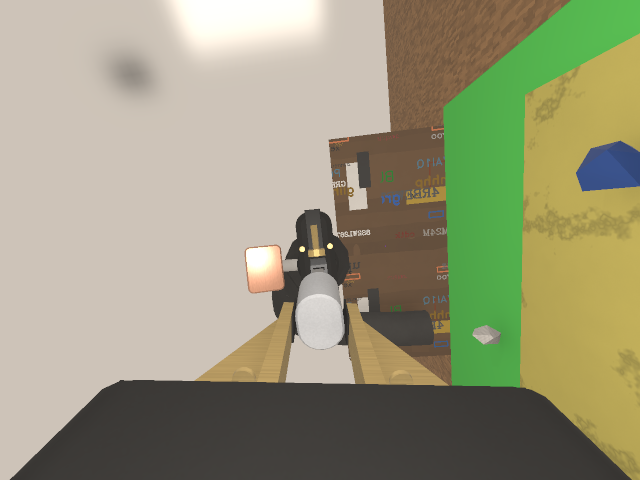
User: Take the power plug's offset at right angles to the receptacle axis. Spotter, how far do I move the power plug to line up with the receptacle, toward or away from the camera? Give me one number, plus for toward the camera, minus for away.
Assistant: -2.9 mm

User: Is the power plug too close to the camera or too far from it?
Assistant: Too close

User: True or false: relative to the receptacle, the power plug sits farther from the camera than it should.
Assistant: False

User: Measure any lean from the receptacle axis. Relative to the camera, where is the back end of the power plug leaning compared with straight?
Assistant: Away from the camera

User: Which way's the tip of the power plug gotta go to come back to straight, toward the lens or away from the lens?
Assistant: Away

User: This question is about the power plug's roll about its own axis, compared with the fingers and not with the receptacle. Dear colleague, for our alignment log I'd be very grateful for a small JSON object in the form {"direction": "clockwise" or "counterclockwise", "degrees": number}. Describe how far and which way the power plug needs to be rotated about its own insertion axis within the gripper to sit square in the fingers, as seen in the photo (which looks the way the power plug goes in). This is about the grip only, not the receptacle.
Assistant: {"direction": "clockwise", "degrees": 8}

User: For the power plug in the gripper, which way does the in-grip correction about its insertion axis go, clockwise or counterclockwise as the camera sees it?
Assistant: clockwise

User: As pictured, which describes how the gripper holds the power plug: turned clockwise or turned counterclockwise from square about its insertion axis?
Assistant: It's held turned counterclockwise from square.

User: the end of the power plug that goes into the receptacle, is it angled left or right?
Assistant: right

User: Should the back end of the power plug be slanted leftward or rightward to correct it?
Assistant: It should be slanted rightward.

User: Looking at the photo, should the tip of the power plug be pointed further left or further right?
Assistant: It should be pointed further left.
